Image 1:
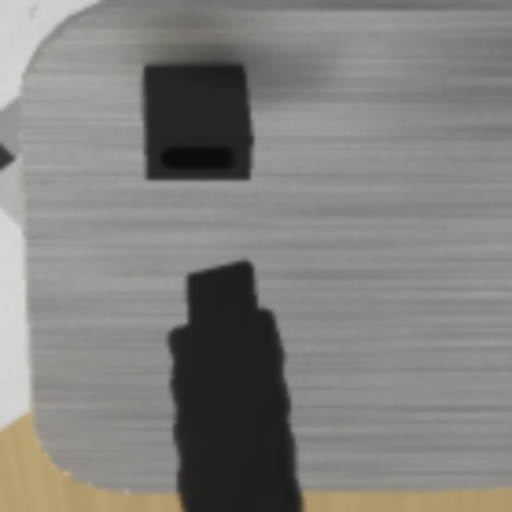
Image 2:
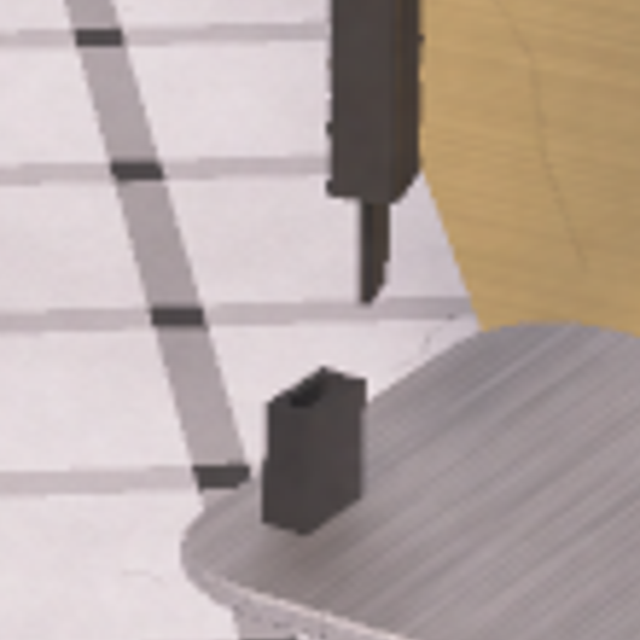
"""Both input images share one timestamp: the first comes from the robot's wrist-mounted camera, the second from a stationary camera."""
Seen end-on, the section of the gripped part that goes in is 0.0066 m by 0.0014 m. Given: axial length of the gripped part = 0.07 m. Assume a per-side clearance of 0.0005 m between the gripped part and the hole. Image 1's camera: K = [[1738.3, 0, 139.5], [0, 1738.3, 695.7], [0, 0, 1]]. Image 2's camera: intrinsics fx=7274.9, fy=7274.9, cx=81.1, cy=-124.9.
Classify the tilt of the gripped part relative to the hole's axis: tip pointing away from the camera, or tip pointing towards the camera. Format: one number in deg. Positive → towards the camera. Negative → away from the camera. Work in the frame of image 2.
1
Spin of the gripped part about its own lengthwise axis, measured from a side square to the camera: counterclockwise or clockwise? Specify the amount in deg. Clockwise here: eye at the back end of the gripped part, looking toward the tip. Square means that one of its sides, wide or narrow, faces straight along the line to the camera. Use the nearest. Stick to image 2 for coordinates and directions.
Hard to tell from this view: probably between 27 deg clockwise and 11 deg counterclockwise. A closer look or another angle would help.
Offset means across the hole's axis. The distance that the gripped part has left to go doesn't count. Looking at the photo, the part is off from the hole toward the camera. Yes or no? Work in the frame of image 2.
Yes
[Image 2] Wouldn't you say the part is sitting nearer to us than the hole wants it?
Yes
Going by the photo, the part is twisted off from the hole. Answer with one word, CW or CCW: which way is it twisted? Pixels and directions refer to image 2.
CCW
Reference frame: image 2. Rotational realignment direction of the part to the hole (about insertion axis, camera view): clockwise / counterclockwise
clockwise
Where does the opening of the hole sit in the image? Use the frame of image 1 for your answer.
(199, 158)
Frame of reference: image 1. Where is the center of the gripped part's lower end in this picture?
(219, 272)
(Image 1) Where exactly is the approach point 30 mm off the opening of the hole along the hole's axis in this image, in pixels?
(216, 364)
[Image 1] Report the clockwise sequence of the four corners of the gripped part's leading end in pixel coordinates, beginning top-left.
(183, 274), (251, 257), (254, 269), (187, 286)
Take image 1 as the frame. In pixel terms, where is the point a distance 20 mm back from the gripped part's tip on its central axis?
(232, 412)
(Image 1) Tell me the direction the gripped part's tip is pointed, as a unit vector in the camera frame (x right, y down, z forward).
[-0.03, -0.77, 0.64]
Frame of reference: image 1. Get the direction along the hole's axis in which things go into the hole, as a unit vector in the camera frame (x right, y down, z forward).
[-0.03, -0.78, 0.63]
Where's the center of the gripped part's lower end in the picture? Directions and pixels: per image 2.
(372, 292)
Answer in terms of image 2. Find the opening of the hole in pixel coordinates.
(315, 392)
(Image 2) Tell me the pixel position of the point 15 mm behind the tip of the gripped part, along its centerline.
(374, 141)
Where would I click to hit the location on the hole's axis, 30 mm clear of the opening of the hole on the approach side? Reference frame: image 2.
(322, 94)
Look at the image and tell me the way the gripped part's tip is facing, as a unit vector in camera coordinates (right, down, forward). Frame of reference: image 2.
[0.00, 0.94, 0.35]
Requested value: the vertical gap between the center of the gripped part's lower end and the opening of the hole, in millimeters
10.9
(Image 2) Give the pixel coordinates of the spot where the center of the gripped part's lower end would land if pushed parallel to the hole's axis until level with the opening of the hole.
(369, 399)
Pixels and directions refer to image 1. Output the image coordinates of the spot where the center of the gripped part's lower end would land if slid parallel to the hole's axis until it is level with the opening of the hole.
(212, 202)
